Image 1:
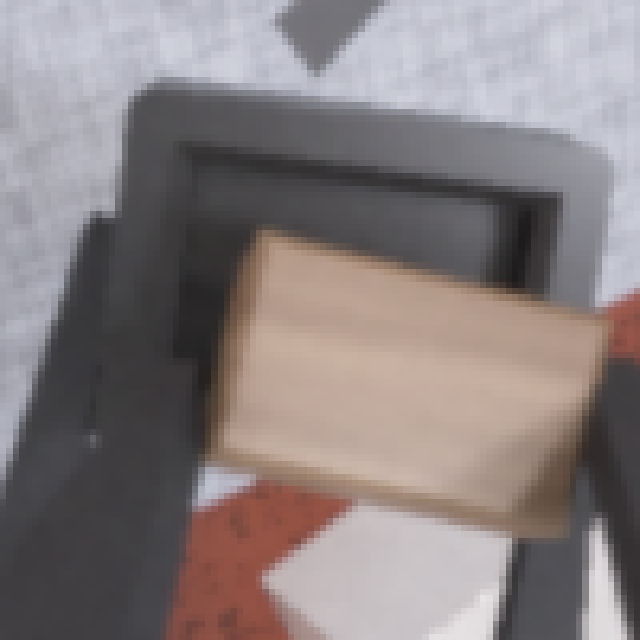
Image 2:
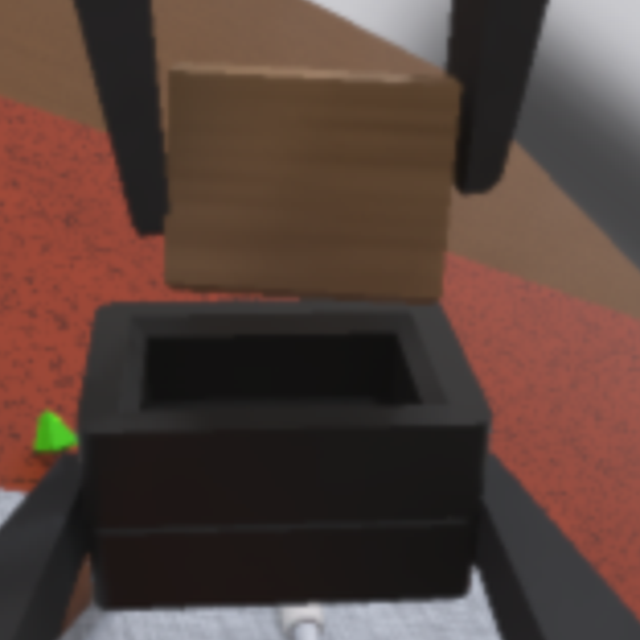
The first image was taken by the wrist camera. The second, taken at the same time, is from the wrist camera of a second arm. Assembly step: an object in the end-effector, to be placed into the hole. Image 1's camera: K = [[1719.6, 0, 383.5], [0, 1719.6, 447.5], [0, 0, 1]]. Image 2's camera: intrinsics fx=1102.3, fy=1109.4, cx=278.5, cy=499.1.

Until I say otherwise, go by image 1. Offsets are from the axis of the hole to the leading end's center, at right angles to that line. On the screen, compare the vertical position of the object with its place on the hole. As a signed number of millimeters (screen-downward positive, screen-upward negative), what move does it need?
-7.0 mm
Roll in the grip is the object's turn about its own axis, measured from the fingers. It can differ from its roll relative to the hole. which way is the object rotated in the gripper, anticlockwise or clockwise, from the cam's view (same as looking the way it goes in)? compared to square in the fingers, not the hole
clockwise
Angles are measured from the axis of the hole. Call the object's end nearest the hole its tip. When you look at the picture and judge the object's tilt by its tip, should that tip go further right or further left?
The tip should go further right.
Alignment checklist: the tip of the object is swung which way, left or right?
left
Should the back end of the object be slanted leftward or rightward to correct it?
It should be slanted leftward.
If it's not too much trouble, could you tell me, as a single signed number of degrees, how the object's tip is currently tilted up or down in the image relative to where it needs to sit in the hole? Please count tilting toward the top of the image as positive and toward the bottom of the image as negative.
-17°
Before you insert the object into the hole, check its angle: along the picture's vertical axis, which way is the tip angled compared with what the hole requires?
Down
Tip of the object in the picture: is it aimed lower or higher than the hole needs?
lower
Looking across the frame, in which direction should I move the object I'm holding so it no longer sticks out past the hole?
To the left.
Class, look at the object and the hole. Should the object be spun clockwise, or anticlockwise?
anticlockwise
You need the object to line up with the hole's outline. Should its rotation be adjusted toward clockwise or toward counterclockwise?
It should be adjusted toward counterclockwise.
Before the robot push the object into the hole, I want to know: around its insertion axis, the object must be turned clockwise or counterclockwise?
Counterclockwise
